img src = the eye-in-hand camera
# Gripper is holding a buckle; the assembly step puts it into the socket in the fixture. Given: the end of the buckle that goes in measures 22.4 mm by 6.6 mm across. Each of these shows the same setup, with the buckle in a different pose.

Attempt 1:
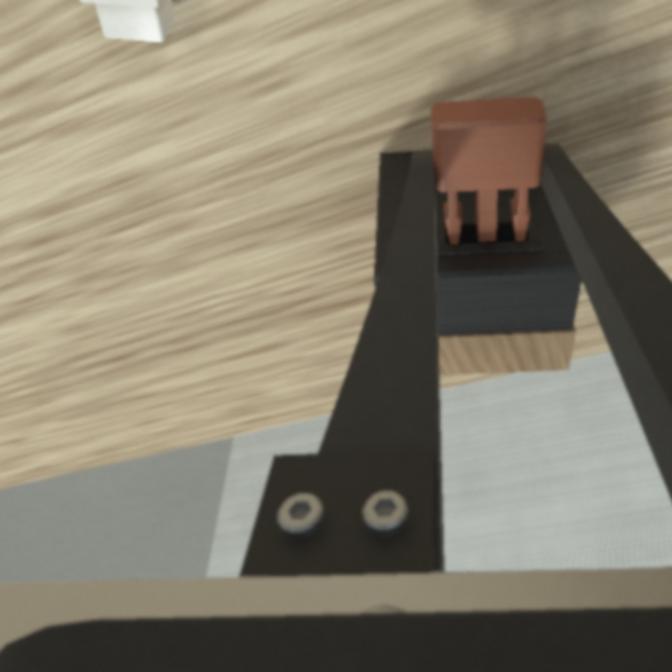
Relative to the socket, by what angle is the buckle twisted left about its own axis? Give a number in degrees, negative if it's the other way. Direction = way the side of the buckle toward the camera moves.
0
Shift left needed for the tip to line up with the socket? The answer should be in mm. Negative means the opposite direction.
0.0
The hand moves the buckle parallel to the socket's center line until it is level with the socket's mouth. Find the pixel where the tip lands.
(486, 232)

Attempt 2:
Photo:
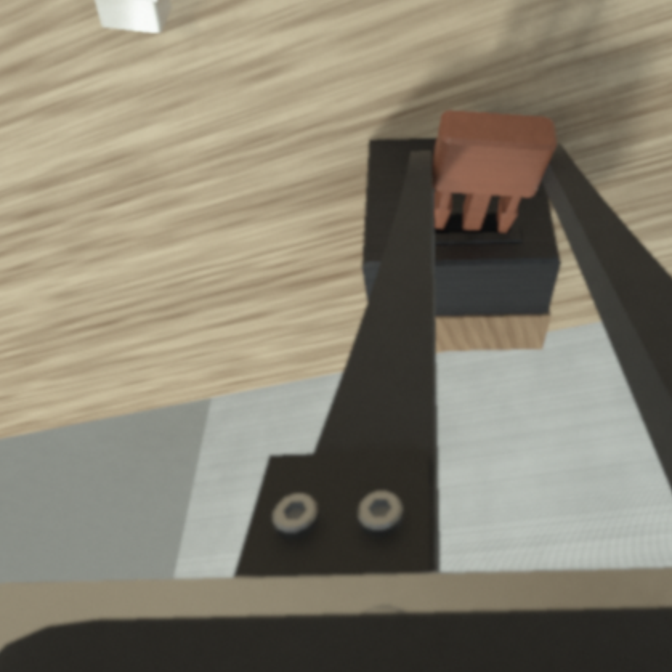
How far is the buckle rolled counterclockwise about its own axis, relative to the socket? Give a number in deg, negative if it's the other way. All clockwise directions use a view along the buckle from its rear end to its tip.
-2
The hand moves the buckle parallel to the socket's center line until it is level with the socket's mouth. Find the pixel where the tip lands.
(470, 228)

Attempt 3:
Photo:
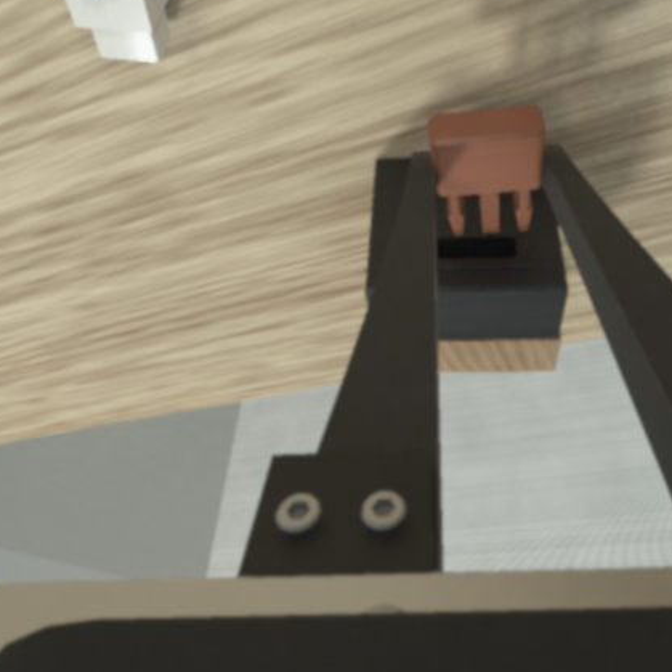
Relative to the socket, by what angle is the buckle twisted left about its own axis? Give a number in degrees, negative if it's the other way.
-2
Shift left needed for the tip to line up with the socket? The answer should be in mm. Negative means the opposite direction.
+3.9
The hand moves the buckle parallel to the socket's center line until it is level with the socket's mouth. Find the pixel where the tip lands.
(489, 235)

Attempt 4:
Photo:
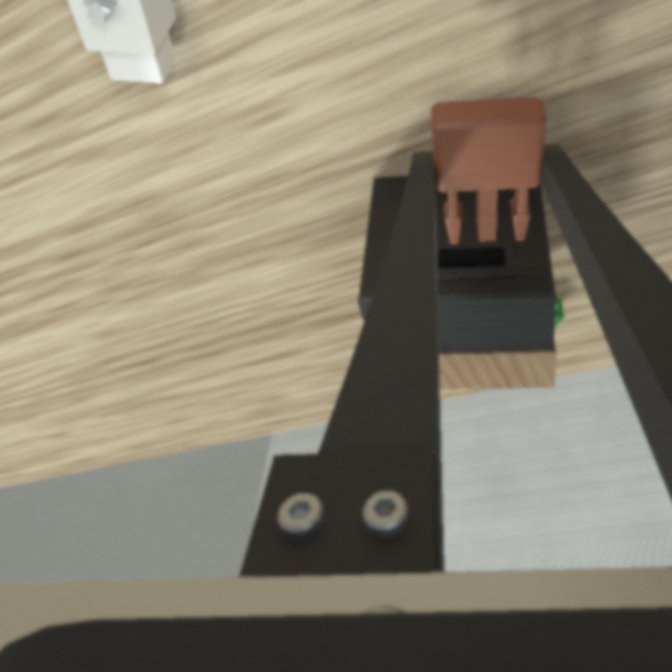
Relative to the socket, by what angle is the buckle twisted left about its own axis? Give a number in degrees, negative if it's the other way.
-3
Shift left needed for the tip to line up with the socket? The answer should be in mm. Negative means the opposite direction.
+6.3
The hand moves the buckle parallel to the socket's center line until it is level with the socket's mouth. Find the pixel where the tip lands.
(488, 258)

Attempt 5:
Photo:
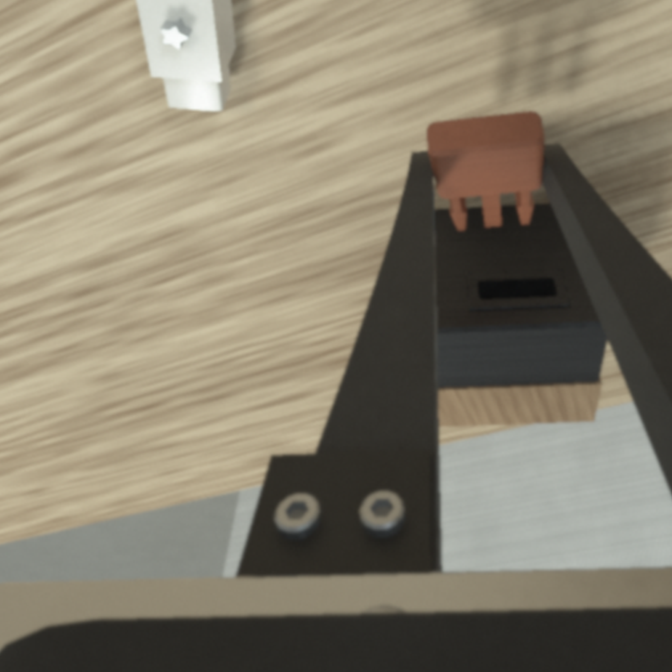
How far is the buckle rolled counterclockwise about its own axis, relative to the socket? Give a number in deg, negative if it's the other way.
0
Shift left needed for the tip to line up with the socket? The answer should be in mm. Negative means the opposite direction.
-7.7
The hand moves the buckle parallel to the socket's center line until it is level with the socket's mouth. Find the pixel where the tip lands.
(491, 266)
